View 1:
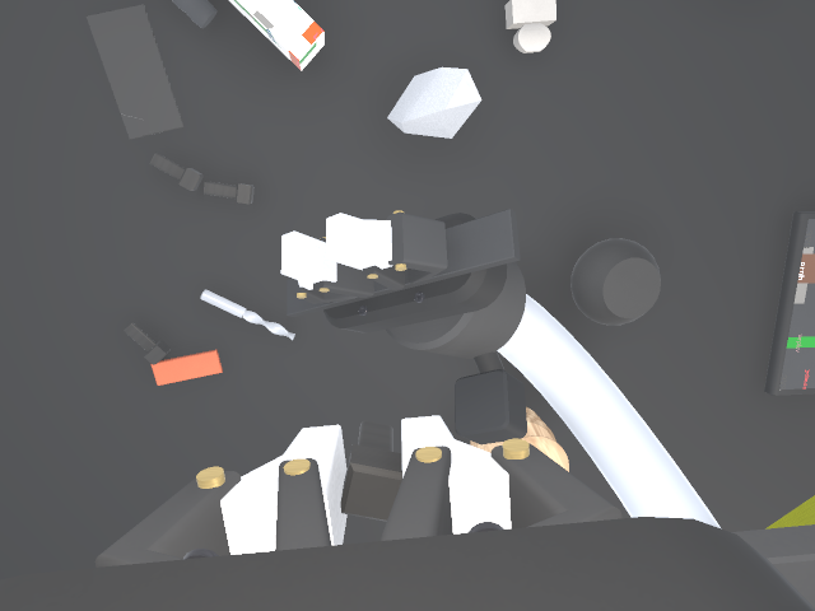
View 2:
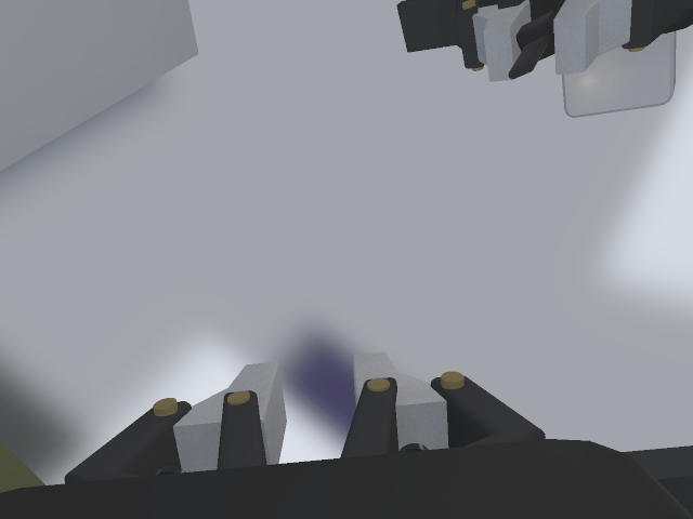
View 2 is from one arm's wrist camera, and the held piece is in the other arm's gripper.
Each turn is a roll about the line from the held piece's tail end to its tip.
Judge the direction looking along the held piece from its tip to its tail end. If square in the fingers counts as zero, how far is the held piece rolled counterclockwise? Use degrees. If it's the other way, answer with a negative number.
18
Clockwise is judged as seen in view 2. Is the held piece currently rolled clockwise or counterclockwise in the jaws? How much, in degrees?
counterclockwise, 18°
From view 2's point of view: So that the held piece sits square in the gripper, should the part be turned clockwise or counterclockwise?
clockwise
